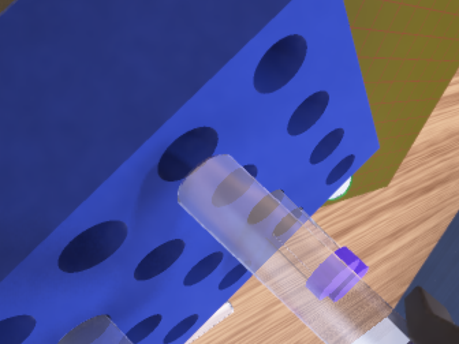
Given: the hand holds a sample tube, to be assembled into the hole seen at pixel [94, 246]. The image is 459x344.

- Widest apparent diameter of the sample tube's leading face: 63 px
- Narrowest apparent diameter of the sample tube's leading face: 27 px
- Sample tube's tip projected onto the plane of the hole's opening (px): (178, 153)
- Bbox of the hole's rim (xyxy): [58, 220, 127, 272]
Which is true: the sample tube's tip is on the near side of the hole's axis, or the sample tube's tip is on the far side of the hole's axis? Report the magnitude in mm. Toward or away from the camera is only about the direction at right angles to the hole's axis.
Near side, 11.8 mm
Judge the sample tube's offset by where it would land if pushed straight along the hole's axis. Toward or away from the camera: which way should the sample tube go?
Away from the camera
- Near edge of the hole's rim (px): (77, 235)
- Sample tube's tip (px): (203, 178)
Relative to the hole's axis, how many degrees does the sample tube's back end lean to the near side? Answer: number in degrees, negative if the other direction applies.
-2
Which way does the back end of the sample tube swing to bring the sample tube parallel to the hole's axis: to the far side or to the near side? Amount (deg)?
Near side, 2°
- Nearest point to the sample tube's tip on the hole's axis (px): (118, 271)
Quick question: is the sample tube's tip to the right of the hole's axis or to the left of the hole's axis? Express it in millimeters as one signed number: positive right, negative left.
+32.2
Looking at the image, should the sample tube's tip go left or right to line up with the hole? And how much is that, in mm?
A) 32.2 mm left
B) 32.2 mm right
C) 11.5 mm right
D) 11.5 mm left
A
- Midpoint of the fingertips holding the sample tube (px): (390, 342)
